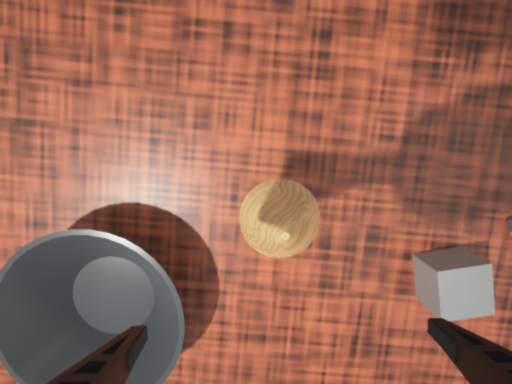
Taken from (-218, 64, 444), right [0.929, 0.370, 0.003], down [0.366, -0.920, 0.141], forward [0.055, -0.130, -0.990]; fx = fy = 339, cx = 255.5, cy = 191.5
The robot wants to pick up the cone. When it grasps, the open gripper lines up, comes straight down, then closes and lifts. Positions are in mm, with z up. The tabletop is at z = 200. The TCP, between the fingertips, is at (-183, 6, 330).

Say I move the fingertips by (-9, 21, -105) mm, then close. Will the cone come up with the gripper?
No

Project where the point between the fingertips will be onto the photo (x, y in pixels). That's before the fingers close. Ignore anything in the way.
(272, 210)

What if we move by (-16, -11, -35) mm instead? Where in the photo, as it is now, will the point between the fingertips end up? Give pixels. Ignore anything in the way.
(238, 297)

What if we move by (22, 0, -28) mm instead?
(327, 311)

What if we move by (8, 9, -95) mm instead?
(290, 239)
